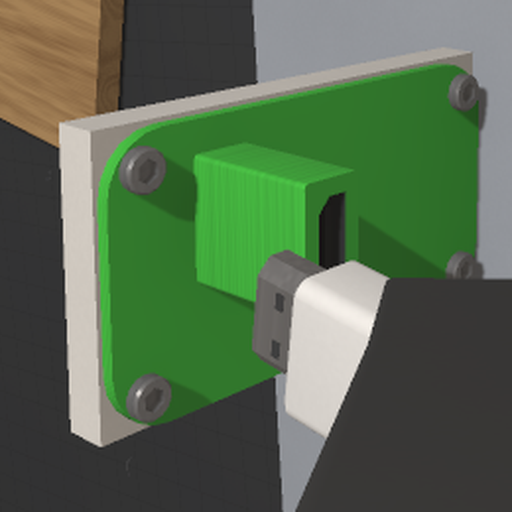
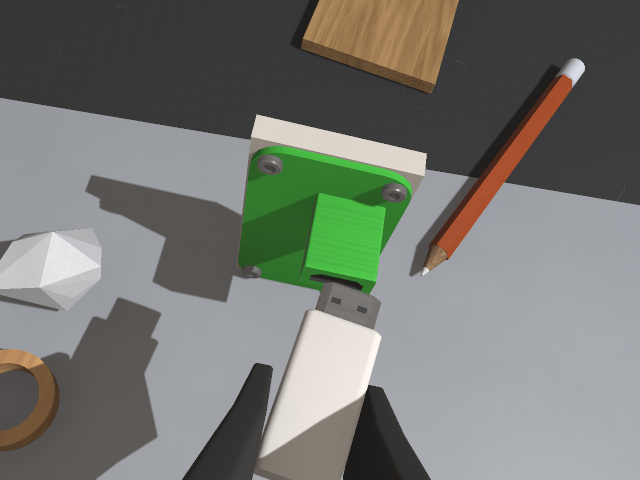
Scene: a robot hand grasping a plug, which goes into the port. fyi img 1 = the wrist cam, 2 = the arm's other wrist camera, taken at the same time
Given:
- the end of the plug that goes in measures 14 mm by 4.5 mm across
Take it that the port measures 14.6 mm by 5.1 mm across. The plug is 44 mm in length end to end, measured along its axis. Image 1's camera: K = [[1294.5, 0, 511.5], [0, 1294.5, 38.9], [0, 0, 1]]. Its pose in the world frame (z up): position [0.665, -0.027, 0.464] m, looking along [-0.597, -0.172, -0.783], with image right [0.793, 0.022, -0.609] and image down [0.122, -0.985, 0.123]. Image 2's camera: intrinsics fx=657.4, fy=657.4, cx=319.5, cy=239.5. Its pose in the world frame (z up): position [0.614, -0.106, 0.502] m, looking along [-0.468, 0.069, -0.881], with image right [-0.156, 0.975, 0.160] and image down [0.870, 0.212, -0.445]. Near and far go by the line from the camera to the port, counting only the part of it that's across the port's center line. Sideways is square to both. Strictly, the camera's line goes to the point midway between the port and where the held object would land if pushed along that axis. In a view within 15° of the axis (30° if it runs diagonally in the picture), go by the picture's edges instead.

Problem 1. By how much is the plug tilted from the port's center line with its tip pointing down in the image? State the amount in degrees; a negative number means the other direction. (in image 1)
-7
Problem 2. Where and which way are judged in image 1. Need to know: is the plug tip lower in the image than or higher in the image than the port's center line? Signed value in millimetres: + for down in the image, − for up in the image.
9.9
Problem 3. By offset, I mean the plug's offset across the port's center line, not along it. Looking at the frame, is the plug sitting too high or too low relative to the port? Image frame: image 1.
Too low
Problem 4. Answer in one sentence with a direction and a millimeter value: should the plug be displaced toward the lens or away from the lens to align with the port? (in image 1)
It should be displaced 21.1 mm away from the lens.
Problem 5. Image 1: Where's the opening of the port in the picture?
[332, 245]
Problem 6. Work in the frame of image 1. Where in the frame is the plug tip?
[267, 306]
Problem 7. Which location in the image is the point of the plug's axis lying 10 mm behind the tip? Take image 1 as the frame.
[325, 339]
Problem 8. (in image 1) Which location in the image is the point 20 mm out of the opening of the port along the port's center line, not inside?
[440, 278]
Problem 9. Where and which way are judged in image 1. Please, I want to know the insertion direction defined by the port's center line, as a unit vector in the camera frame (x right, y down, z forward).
[-0.79, -0.12, 0.60]
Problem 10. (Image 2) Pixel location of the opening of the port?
[336, 281]
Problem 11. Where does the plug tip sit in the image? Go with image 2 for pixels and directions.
[352, 292]
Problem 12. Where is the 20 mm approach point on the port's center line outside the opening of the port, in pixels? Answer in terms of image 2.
[325, 351]
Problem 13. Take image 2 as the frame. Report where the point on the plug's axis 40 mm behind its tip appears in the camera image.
[298, 463]
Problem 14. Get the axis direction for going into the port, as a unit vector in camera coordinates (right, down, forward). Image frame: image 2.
[0.16, -0.87, 0.47]
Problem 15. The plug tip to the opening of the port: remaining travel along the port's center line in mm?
12.6 mm
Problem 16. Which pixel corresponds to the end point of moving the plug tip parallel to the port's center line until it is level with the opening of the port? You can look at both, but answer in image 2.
[359, 244]
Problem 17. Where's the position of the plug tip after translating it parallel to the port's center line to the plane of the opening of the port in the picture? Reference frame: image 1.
[199, 281]
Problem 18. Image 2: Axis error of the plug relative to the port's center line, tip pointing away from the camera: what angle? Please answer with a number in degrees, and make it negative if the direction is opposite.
1
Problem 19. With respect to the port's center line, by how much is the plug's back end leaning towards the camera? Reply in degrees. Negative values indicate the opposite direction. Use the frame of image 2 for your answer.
1
